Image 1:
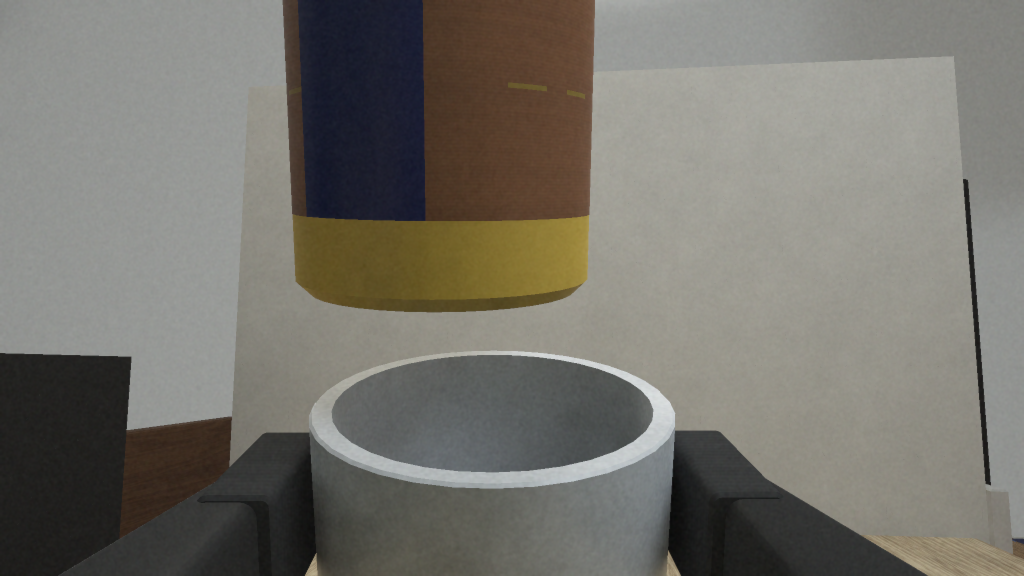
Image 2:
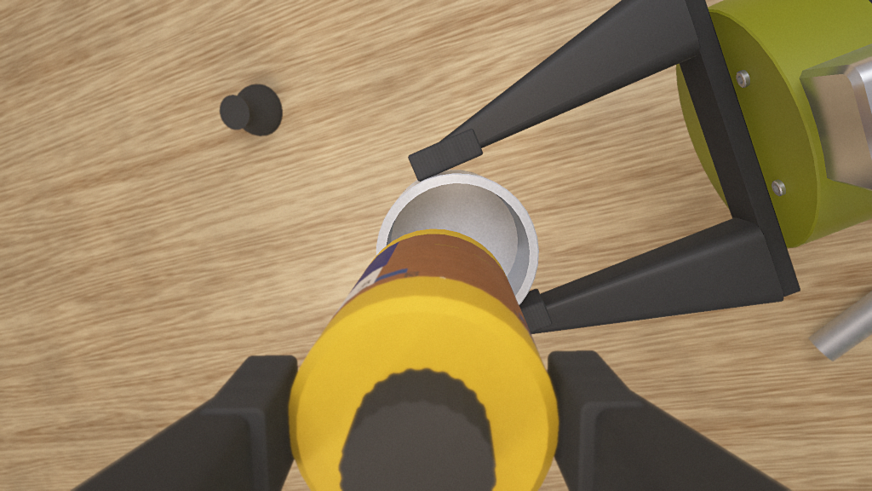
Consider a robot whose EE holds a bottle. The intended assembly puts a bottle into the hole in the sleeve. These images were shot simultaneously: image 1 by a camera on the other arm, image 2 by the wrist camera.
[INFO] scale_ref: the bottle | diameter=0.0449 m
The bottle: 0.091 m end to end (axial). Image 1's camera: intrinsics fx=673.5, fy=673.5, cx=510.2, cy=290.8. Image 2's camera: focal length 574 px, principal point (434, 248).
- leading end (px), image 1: (444, 287)
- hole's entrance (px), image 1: (493, 400)
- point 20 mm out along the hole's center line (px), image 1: (493, 265)
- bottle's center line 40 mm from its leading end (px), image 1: (442, 21)
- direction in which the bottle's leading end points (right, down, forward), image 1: [-0.01, 0.99, 0.16]
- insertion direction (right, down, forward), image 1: [-0.01, 0.98, 0.20]
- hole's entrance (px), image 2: (457, 255)
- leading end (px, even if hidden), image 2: (435, 302)
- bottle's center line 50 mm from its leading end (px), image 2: (428, 366)
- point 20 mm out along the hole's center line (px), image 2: (460, 268)
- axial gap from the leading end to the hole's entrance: 14.7 mm
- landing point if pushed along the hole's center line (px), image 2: (435, 290)
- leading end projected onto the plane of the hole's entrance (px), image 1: (445, 376)
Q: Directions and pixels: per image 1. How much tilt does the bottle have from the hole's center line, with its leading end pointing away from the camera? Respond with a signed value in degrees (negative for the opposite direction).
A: -2
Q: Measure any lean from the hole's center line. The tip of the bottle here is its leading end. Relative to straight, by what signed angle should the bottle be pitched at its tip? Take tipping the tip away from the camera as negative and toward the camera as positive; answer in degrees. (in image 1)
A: -2°
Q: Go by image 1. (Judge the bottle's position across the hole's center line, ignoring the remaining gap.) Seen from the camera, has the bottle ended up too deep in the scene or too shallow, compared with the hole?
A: Too deep
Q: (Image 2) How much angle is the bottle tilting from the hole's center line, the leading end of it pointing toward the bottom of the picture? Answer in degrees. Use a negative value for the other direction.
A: -1
